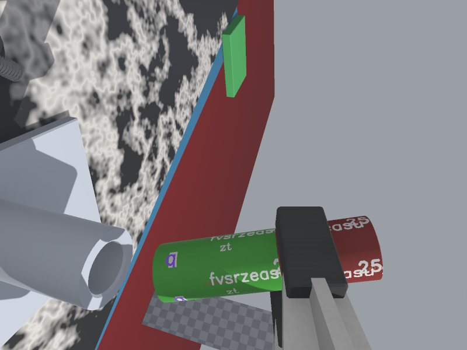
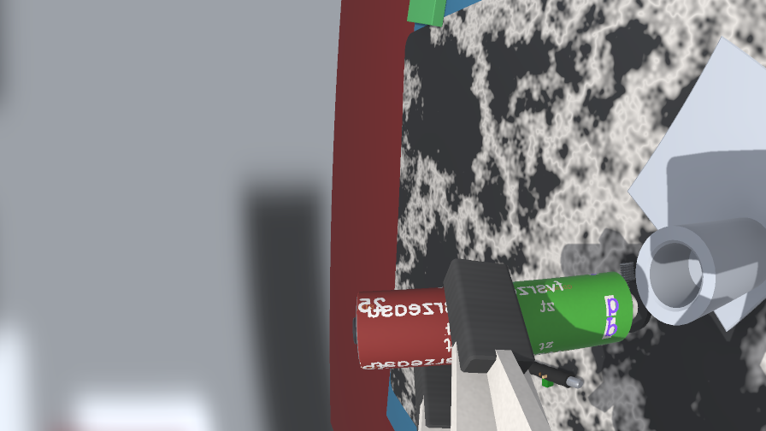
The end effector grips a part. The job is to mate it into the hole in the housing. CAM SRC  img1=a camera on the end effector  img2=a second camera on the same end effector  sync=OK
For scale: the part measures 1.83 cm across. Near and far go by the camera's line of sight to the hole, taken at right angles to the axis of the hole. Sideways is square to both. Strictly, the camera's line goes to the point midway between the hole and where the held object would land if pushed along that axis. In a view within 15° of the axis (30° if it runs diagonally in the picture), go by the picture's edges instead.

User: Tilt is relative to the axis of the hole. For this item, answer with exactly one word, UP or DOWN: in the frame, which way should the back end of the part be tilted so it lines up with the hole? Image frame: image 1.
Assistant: DOWN
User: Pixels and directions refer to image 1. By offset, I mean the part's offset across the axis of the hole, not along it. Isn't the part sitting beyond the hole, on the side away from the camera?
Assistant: No
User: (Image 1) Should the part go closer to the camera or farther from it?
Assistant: Farther
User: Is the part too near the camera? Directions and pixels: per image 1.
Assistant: Yes
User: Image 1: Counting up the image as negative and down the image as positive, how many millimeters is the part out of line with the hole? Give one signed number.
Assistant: -3.4 mm
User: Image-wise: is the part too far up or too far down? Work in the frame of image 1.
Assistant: Too far up
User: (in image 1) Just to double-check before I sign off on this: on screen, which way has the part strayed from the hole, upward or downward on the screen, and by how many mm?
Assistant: Upward, 3.4 mm
